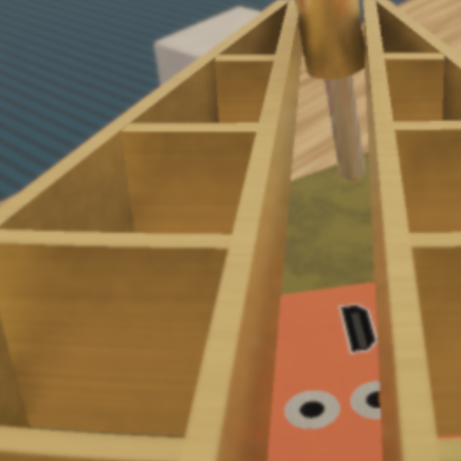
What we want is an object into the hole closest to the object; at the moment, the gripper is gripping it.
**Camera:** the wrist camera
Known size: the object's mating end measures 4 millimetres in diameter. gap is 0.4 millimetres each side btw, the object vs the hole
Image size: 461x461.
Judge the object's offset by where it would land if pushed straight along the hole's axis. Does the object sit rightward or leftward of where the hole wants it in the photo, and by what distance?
Leftward, 1.8 mm

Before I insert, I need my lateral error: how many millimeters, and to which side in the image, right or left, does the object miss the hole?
1.8 mm, left

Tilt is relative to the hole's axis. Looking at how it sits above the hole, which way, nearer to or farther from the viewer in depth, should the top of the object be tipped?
Away from the viewer

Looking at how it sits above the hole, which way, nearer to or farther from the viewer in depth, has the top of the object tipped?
Toward the viewer

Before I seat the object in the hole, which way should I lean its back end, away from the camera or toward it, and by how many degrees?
Away from the camera, by 1.6 degrees.

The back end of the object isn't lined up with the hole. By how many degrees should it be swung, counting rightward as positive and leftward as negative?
+3.9°

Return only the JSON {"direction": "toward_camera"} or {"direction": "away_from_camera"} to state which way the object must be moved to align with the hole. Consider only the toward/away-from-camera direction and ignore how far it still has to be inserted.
{"direction": "away_from_camera"}

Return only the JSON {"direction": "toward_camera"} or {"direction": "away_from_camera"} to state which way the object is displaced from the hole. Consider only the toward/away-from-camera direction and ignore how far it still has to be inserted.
{"direction": "toward_camera"}
